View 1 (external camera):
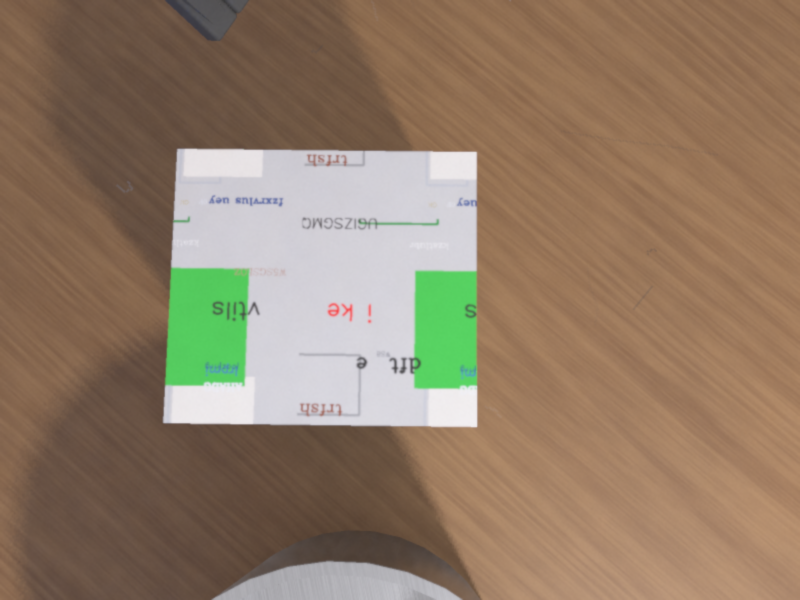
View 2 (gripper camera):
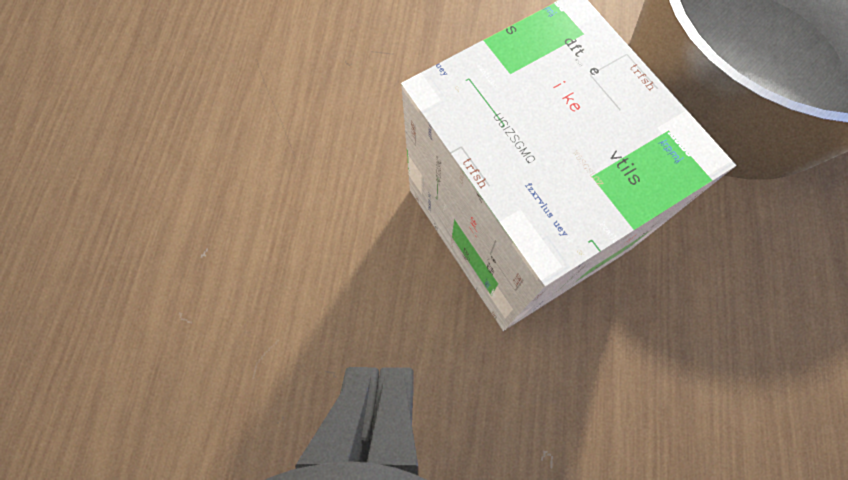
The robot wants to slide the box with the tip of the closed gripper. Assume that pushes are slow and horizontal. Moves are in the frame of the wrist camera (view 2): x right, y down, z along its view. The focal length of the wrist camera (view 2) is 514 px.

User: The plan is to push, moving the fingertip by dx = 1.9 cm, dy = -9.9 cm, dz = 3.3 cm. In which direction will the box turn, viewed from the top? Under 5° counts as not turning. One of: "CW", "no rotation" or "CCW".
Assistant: CW

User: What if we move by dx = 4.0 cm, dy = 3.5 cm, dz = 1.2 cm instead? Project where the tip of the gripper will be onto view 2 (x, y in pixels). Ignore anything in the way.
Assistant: (505, 475)

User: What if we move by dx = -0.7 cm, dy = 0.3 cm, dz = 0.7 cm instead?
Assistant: (358, 382)

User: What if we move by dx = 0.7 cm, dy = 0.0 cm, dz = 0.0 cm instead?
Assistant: (403, 379)

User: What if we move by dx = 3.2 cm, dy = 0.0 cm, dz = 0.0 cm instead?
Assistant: (484, 379)

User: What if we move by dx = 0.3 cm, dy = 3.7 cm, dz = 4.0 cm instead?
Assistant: (396, 446)

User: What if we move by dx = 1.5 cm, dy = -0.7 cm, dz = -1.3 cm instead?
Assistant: (430, 366)

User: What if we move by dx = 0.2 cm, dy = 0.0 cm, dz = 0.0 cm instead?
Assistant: (385, 380)
